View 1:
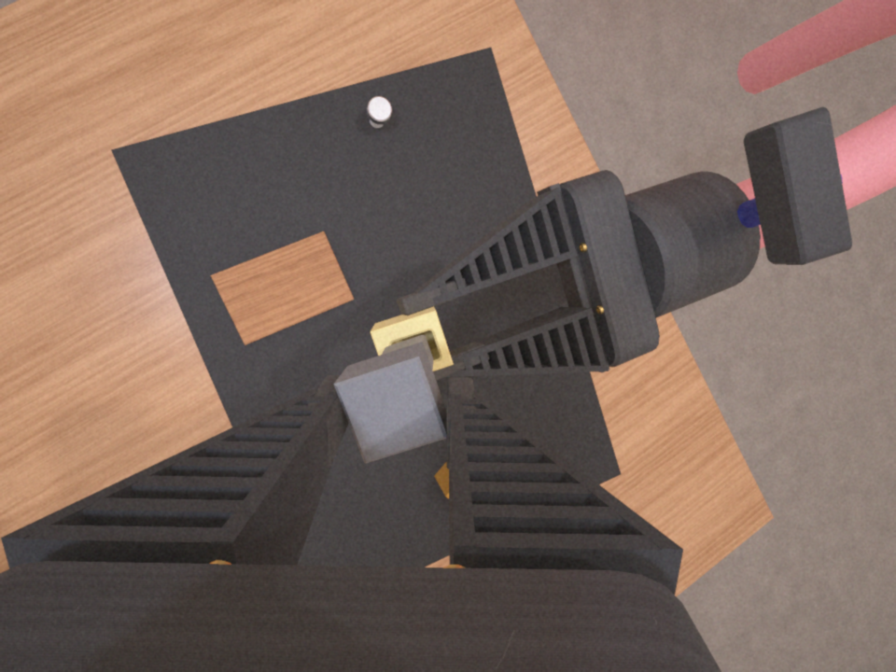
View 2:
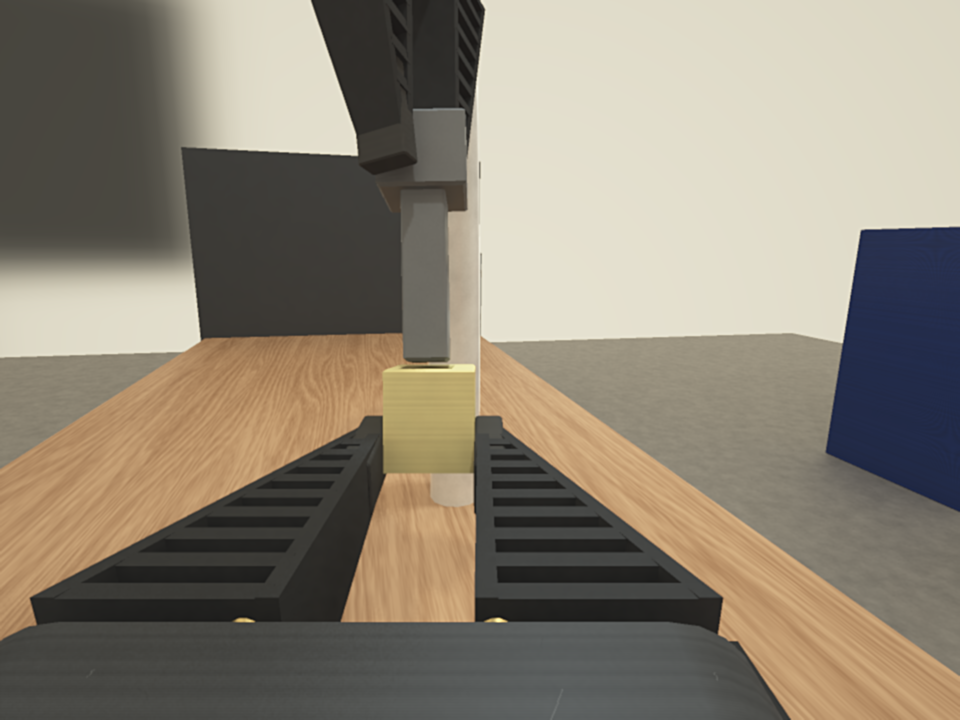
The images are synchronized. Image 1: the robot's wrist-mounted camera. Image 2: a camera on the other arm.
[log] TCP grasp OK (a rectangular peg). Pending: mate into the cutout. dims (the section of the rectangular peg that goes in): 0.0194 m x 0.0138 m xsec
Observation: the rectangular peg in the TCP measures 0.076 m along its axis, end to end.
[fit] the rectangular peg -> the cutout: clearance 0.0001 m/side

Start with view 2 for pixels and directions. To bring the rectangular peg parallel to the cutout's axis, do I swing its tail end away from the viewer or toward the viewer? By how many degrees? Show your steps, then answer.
If it were straight, the rectangular peg would be seen about 87° from end-on
It's seen about 92° from end-on
Its tail end leans 92 - 87 = 5° away from the viewer, so its tip points toward the viewer
Final answer: 5° toward

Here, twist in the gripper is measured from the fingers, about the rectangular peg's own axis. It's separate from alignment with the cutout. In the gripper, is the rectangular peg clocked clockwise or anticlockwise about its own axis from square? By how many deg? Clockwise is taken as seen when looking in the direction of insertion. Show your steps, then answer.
Across its tip, its midline runs from (409, 362) to (446, 361)
Square in the fingers, that would run from (411, 362) to (444, 361)
So it's rolled about 20° anticlockwise
Final answer: 20° anticlockwise

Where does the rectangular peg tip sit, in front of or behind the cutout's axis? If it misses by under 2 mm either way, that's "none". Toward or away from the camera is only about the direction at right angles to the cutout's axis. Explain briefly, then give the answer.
Tip at (428, 361), cutout at (428, 367)
Gap along the axis ≈ 1.5 mm
Pushed straight in, it lands at (428, 366)
Its miss has a component of 0.6 px away from the viewer
Scale that way ≈ 0.17 px/mm
Offset = 0.6 / 0.17 = 3.5 mm
Final answer: behind
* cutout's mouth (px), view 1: (415, 350)
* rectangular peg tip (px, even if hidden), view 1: (409, 354)
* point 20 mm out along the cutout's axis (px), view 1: (416, 359)
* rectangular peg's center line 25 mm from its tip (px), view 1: (404, 368)
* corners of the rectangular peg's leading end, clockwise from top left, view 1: (387, 348), (423, 336), (431, 360), (395, 371)
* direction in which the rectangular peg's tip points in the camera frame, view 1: [0.00, -0.19, 0.98]
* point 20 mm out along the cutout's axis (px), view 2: (427, 303)
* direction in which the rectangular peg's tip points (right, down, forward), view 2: [0.02, 1.00, -0.04]
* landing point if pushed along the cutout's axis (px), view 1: (409, 353)

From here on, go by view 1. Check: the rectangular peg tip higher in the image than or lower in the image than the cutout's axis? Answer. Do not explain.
lower

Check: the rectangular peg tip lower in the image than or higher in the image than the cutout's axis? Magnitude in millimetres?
1.3 mm lower

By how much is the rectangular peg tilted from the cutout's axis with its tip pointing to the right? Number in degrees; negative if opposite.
4

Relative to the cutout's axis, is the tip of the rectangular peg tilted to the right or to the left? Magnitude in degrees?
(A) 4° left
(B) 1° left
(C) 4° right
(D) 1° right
C
